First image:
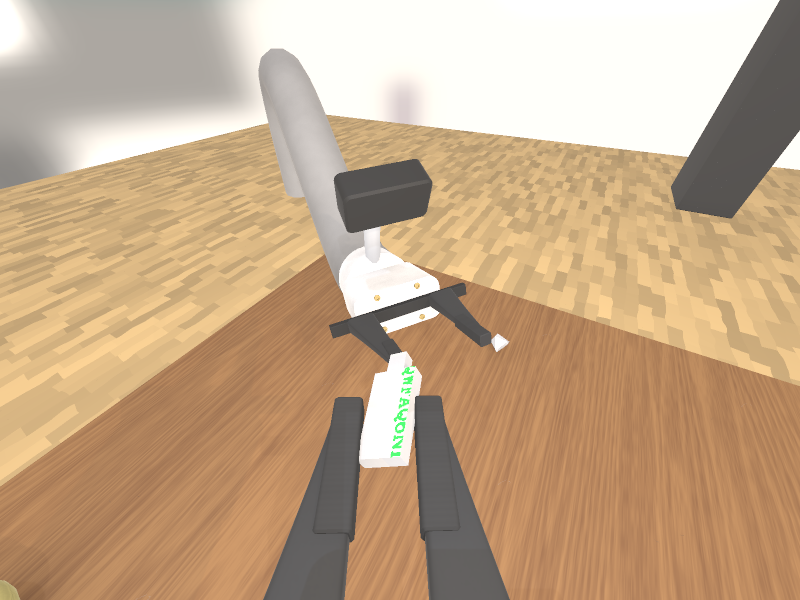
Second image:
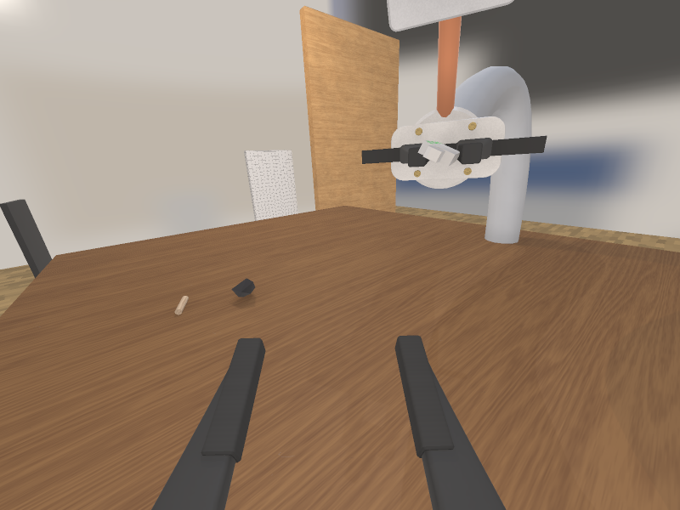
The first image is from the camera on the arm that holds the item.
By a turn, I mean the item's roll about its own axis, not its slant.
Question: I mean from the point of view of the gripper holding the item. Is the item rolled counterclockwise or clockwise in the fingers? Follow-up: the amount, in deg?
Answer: counterclockwise, 27 degrees
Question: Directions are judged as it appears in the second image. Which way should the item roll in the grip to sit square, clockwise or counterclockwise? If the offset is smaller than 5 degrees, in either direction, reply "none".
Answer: counterclockwise
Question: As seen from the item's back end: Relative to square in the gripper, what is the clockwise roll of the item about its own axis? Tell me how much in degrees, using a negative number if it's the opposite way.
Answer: -27
